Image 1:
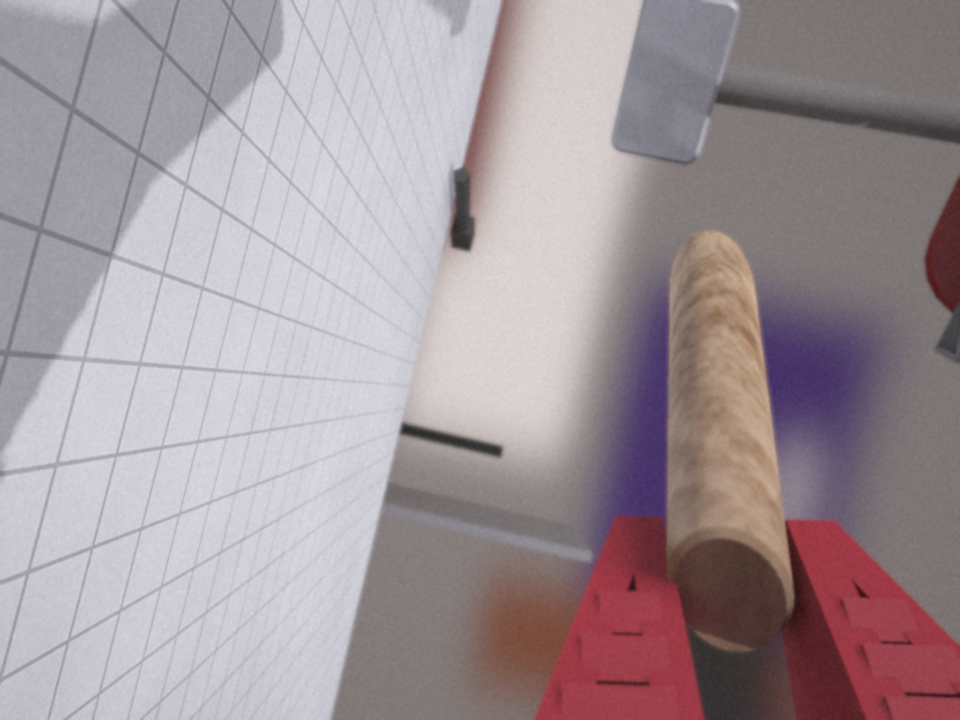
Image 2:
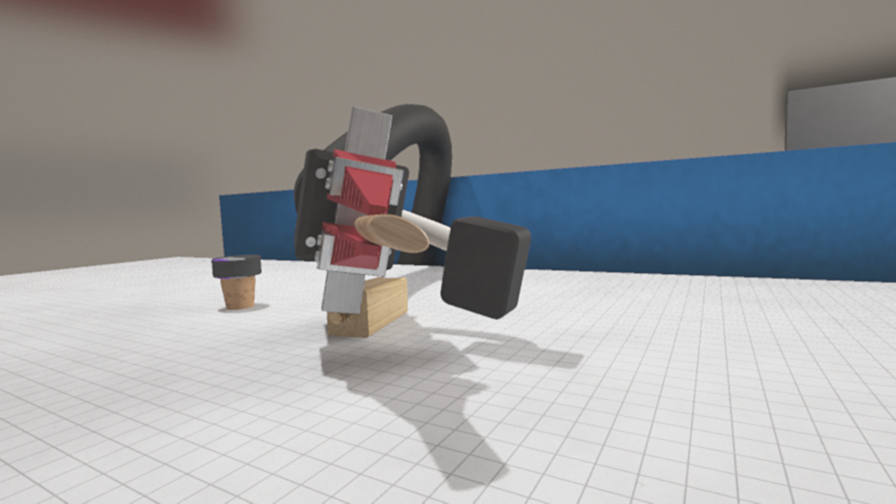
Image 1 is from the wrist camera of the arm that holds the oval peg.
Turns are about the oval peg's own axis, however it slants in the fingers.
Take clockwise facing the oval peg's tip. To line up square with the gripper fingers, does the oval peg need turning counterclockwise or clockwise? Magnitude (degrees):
counterclockwise, 14°
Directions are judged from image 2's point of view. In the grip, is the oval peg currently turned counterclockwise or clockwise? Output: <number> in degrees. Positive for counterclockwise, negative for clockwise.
-14
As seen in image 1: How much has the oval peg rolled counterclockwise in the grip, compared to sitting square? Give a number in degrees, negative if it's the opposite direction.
14
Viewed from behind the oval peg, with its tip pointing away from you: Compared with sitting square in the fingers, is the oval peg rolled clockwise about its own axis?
no
